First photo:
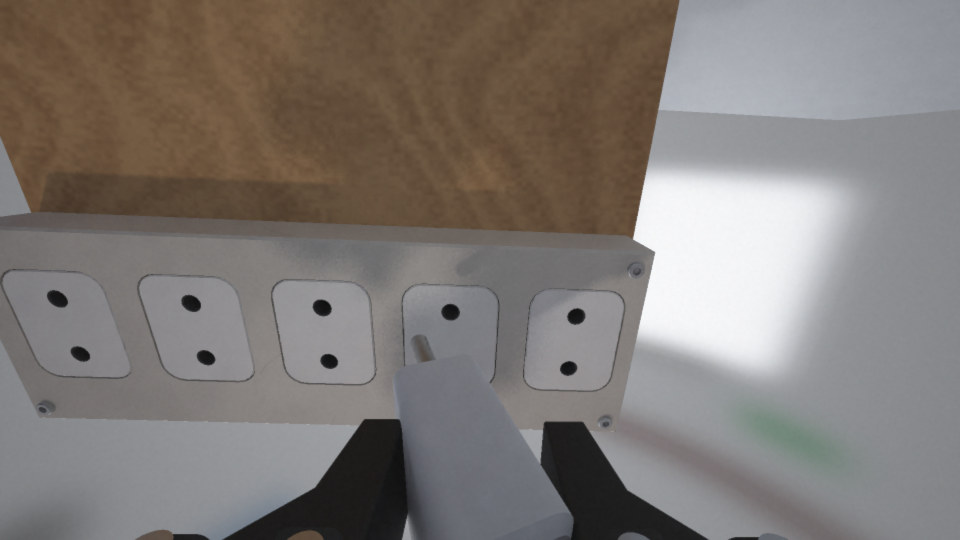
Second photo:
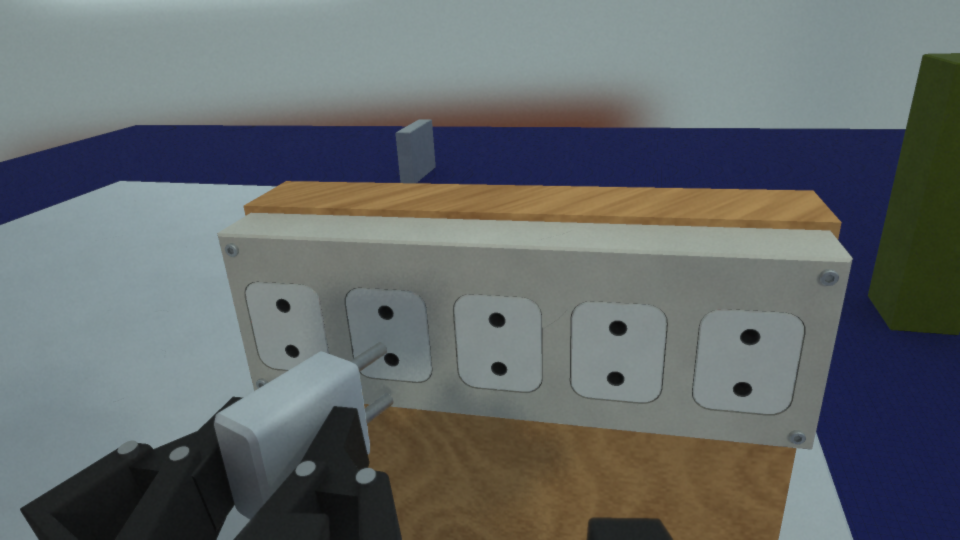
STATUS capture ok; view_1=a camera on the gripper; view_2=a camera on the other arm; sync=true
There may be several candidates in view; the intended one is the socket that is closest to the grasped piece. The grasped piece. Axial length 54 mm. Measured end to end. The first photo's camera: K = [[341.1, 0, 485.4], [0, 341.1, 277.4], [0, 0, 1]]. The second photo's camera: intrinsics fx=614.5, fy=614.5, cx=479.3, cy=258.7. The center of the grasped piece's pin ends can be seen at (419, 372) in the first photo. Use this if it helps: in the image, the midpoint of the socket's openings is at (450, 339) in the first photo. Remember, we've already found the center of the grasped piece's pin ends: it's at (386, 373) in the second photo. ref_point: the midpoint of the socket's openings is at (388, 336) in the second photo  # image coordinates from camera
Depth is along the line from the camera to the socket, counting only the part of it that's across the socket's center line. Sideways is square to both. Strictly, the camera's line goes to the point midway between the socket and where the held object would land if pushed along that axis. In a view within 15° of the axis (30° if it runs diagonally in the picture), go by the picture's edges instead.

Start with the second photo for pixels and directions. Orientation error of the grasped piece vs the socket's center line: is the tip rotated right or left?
Right

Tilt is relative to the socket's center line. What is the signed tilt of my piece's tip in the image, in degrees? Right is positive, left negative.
18°
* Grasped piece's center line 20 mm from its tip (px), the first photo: (439, 428)
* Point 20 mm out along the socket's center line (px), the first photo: (443, 378)
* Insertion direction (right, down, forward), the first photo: [-0.01, -0.34, 0.94]
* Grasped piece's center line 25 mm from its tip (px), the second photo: (328, 415)
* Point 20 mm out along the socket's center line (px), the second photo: (366, 368)
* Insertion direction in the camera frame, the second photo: [0.22, -0.40, 0.89]
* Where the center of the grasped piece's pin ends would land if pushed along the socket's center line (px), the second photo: (406, 341)
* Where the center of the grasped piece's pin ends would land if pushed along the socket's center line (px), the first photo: (430, 334)

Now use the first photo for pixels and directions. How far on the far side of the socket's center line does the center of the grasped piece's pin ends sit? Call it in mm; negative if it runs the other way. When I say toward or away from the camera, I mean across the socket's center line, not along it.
-0.2

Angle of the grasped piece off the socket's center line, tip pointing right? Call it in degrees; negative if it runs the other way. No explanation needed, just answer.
-21

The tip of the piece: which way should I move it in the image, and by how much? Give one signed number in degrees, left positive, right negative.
-21°
